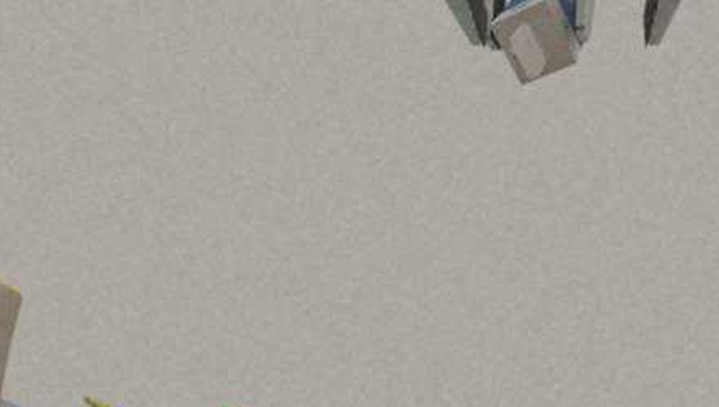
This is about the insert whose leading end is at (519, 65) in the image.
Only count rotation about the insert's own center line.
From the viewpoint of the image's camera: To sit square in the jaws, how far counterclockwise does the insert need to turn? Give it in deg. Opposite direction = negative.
-17.2

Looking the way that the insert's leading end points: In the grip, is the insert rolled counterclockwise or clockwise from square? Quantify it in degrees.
clockwise, 17.2°
